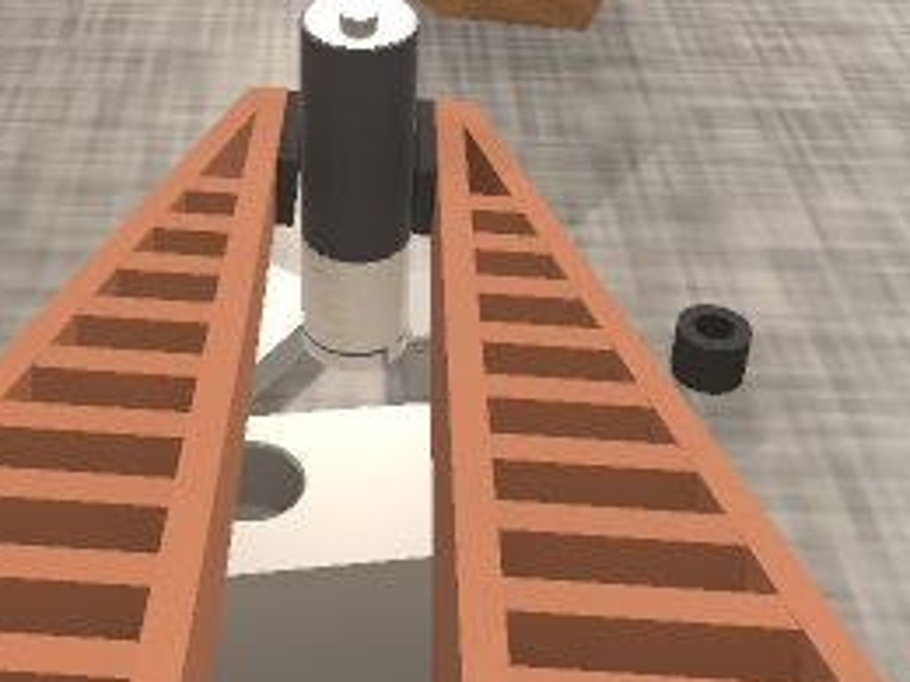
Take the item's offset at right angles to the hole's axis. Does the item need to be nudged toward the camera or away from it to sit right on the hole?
Away from it

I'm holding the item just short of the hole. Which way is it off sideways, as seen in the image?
Right.

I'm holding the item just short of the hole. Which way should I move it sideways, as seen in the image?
Left.

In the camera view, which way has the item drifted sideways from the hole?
To the right

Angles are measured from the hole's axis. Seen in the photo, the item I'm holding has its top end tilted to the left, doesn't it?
Yes

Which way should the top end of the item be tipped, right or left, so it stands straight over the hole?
It should be tipped right.

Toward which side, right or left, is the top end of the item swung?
left

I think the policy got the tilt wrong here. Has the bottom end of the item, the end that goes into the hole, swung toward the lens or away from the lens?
away
